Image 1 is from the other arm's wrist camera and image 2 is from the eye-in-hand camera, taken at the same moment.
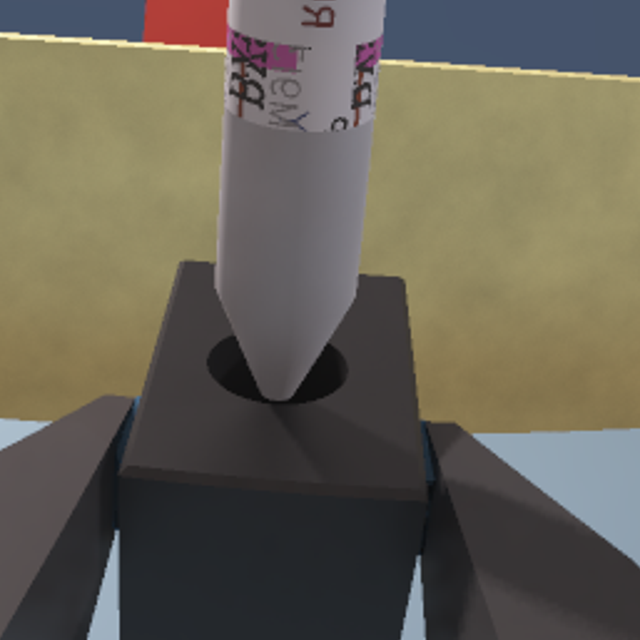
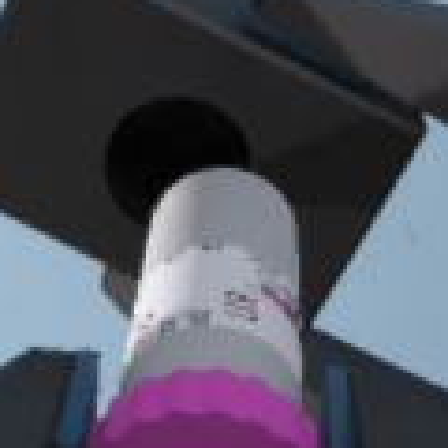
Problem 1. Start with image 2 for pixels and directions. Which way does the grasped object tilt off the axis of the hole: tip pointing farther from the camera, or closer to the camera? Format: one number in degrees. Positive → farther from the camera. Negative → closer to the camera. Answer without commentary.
0
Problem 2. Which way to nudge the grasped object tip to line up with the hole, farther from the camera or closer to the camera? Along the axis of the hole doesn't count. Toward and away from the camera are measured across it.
Closer
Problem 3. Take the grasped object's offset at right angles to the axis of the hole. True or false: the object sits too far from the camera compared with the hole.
True
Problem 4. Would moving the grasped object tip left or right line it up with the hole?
Left
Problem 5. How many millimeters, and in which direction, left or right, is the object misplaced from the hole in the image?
5.8 mm, right
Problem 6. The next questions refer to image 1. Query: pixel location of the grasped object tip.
(277, 391)
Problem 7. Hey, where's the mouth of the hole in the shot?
(277, 364)
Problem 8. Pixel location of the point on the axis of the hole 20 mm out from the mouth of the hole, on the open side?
(289, 214)
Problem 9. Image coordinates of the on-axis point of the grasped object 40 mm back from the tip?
(303, 55)
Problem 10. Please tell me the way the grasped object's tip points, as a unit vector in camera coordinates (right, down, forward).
[-0.05, 0.96, 0.29]
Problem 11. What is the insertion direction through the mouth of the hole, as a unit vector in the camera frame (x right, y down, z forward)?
[-0.05, 0.96, 0.29]
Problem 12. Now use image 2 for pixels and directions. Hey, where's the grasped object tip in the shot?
(227, 190)
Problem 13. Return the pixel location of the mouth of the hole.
(178, 167)
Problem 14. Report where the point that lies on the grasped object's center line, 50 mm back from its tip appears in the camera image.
(211, 395)
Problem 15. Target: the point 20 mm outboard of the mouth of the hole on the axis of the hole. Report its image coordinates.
(167, 233)
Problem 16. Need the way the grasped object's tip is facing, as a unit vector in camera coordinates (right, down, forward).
[0.09, -0.15, 0.98]
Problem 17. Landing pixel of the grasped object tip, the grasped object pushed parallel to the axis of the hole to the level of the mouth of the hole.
(227, 189)
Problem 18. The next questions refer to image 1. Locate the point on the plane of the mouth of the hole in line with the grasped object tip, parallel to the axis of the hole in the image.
(276, 393)
